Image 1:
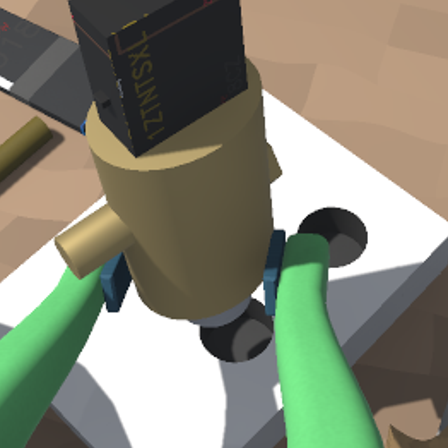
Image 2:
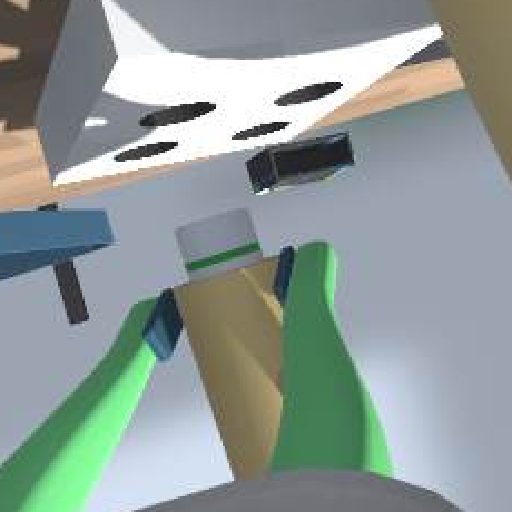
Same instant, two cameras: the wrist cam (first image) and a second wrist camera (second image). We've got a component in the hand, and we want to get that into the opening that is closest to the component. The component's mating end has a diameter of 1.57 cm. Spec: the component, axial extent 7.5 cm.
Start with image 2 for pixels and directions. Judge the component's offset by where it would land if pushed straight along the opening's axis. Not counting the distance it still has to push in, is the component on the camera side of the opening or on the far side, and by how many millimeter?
On the camera side, 4.7 mm.
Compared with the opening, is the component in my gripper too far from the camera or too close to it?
It's too close to the camera.
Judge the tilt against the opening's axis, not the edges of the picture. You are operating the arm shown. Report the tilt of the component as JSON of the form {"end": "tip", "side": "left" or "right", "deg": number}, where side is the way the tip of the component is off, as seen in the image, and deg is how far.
{"end": "tip", "side": "left", "deg": 2}
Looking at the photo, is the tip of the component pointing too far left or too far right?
It's pointing too far left.
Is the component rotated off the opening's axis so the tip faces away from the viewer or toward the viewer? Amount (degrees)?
Toward, 3°
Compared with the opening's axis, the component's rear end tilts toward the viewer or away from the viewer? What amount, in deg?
Away, 3°
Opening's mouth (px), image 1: (236, 328)
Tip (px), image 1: (212, 293)
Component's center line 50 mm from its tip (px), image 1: (176, 116)
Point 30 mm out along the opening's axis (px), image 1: (222, 258)
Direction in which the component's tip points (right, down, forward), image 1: [-0.04, 0.62, 0.78]
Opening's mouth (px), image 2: (177, 115)
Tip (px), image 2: (210, 218)
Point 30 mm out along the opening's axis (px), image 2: (217, 249)
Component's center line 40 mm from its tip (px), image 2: (269, 400)
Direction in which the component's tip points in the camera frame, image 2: [-0.30, -0.95, -0.04]
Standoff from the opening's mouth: 23.6 mm
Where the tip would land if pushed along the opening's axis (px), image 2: (179, 109)
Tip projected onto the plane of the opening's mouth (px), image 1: (224, 344)
